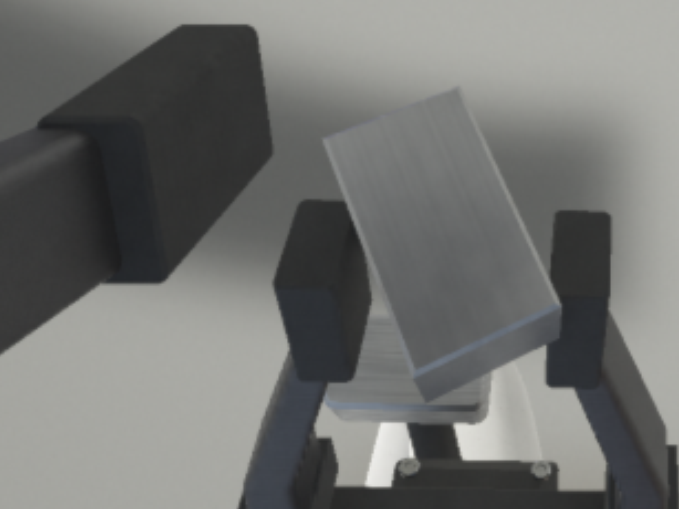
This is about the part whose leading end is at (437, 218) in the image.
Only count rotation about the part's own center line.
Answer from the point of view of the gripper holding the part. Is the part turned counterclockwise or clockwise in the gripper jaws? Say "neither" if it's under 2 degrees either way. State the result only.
Clockwise

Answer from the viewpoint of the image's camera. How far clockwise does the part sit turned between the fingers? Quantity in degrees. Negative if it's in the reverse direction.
-28

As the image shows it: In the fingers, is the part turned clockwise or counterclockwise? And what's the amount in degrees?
Counterclockwise, 28 degrees
